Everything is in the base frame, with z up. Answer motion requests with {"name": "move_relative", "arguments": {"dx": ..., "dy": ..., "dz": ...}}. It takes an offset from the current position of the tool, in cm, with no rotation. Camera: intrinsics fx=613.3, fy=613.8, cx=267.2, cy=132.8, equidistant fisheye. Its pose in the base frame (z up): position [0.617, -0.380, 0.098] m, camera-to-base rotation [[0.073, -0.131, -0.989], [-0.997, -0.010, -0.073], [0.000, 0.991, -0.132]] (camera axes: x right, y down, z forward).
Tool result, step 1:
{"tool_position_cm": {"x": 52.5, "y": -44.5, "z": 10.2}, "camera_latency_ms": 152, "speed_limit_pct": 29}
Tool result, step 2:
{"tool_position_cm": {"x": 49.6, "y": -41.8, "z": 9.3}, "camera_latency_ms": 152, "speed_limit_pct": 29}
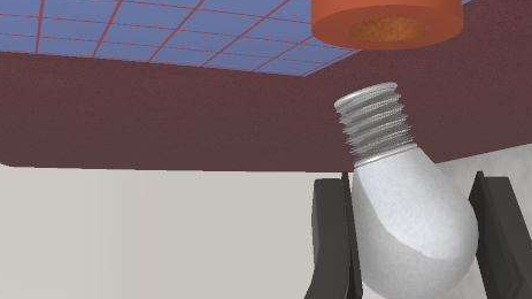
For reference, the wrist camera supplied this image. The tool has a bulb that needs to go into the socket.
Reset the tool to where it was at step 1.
{"name": "move_relative", "arguments": {"dx": 2.9, "dy": -2.7, "dz": 0.9}}
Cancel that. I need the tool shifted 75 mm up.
{"name": "move_relative", "arguments": {"dx": 0.0, "dy": 0.0, "dz": 7.5}}
